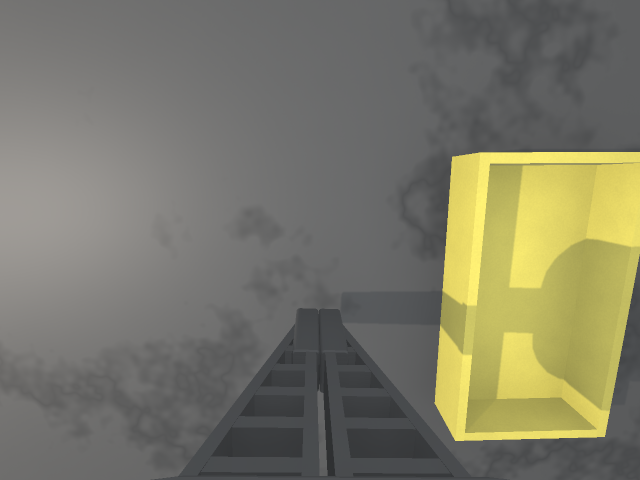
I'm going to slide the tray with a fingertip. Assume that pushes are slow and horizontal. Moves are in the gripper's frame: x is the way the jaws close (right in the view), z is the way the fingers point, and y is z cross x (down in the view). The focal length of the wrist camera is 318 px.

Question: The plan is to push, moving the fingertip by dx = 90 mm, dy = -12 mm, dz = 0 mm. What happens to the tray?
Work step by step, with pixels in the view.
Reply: The push goes from (317, 325) to (529, 303).
In the view, it goes mostly right.
The center of mass is at (523, 294). Projected to the push's height, it's at (539, 303).
The push's line passes through the center of mass.
Pushing right, through the center of mass, slides it with almost no turn.
Answer: It slides along with almost no turn.

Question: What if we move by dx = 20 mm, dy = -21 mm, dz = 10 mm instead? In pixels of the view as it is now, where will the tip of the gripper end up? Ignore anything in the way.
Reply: (364, 271)
